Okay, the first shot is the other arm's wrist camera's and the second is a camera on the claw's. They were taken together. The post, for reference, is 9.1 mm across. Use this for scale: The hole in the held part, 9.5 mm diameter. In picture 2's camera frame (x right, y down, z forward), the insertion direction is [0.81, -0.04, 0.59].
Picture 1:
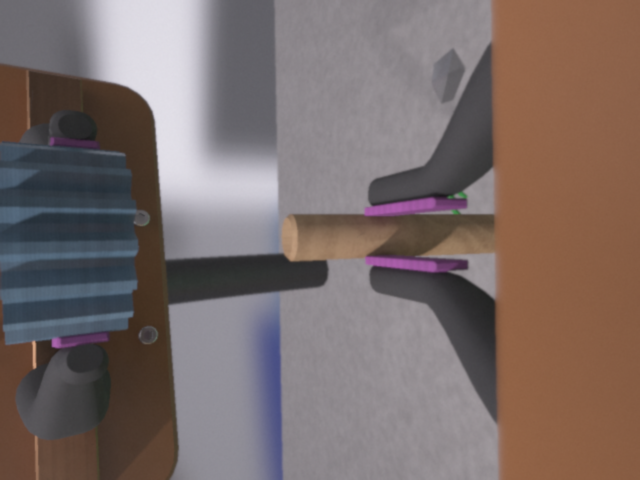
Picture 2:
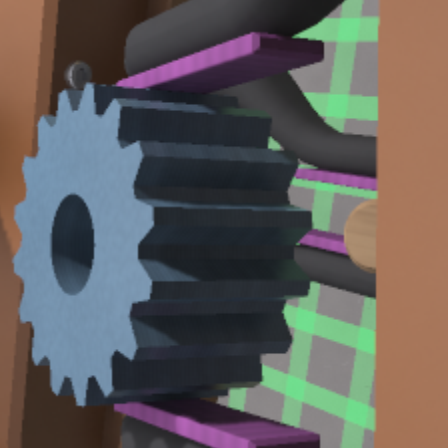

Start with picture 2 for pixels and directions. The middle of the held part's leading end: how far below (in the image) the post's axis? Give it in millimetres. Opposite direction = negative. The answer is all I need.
0.0
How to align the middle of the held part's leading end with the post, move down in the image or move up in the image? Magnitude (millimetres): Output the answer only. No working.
0.0 mm
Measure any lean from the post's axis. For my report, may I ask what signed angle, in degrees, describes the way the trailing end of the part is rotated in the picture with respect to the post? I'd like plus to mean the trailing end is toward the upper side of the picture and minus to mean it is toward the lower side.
+3°
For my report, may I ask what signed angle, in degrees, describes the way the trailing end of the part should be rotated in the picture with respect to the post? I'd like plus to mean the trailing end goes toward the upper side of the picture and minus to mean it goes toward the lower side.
-3°
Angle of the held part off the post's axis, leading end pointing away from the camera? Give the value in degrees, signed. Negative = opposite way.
-14
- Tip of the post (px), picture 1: (286,237)
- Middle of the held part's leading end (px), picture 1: (119,240)
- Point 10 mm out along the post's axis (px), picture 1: (234,238)
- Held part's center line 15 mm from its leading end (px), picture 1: (9,243)
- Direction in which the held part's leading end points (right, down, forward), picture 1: [0.83, -0.02, 0.56]
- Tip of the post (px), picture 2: (373,236)
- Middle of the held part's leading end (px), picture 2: (210,245)
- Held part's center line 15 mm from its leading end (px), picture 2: (76,244)
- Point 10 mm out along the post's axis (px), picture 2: (323,239)
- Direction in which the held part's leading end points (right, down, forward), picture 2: [0.93, 0.01, 0.38]
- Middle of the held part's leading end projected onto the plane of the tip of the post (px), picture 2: (374,236)
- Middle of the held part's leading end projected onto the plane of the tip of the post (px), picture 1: (286,237)
